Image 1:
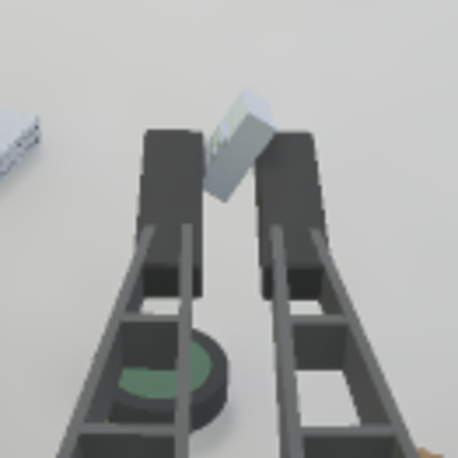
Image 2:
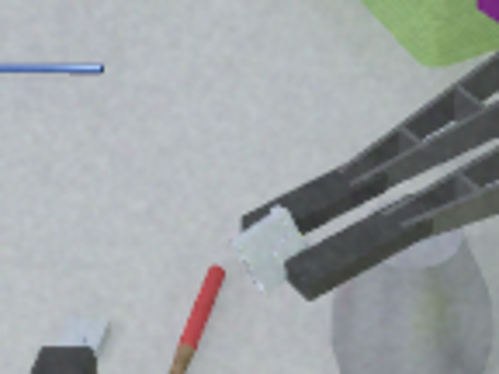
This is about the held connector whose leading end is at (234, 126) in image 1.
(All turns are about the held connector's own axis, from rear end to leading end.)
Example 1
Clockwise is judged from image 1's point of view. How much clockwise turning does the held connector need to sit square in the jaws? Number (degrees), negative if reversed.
-31
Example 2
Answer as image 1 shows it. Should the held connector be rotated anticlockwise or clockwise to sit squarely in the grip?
anticlockwise
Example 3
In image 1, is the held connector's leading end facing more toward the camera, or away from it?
away
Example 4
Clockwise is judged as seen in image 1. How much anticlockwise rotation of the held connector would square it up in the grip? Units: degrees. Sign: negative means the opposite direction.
31
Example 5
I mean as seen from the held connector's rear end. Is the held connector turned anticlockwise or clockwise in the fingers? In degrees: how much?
31° clockwise
